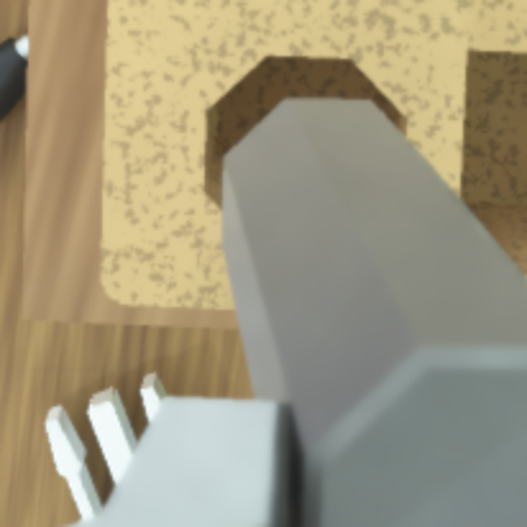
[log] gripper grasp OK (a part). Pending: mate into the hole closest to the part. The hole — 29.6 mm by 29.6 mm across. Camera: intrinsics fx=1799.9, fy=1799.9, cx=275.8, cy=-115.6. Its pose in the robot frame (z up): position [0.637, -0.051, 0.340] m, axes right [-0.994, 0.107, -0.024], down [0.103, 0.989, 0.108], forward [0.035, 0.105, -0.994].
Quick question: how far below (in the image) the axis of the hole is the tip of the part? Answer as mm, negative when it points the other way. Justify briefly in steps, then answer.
Tip at [323, 198], hole at [305, 155]
Gap along the axis ≈ 23.2 mm
Pushed straight in, it lands at [323, 154]
Its miss has a component of 1.0 px toward the top of the picture
Scale that way ≈ 6.62 px/mm
Offset = 1.0 / 6.62 = 0.2 mm
So: -0.2
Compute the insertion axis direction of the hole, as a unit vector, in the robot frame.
[0.00, 0.00, -1.00]
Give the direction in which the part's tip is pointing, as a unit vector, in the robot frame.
[0.11, 0.05, -0.99]
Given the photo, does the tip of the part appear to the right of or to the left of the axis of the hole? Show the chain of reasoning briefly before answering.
Tip at [323, 198], hole at [305, 155]
Gap along the axis ≈ 23.2 mm
Pushed straight in, it lands at [323, 154]
Its miss has a component of 18.4 px to the right
Scale that way ≈ 6.78 px/mm
Offset = 18.4 / 6.78 = 2.7 mm
So: Right
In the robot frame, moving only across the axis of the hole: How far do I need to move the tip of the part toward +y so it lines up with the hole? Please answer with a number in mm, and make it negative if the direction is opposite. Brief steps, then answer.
Move to the right ≈ -2.7 mm, along [-0.99, 0.11, 0.00]
Move toward the bottom of the picture ≈ 0.2 mm, along [0.11, 0.99, 0.00]
y: -2.7 × 0.11 + 0.2 × 0.99 = -0.1 mm
So: -0.1
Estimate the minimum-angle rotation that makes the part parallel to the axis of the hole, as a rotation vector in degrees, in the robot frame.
[-3, 6, 0]
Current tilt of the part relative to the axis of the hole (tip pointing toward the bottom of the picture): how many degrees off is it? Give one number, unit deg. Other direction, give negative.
4
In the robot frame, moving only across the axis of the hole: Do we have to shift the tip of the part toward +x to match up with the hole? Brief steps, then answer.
Move to the right ≈ -2.7 mm, along [-0.99, 0.11, 0.00]
Move toward the bottom of the picture ≈ 0.2 mm, along [0.11, 0.99, 0.00]
x: -2.7 × -0.99 + 0.2 × 0.11 = 2.7 mm
So: Yes
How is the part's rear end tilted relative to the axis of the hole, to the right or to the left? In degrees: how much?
6° right
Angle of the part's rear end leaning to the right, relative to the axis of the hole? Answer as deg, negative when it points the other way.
6
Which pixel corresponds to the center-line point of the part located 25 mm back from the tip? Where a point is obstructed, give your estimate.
[346, 243]
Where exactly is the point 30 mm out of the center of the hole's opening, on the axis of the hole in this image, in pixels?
[303, 214]
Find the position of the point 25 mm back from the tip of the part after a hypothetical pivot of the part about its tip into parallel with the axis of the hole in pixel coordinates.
[324, 256]
